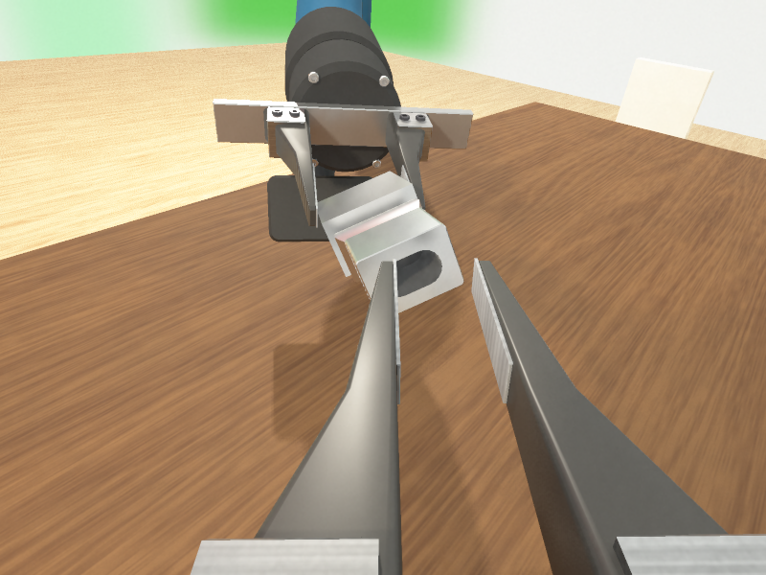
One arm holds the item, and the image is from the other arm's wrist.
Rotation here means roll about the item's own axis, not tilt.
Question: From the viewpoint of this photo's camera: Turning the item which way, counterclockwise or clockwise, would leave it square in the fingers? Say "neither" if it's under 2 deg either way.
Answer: Clockwise
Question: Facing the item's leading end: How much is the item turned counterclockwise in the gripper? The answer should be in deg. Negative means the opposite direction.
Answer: 23.7
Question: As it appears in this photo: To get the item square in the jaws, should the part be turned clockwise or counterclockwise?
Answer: Clockwise
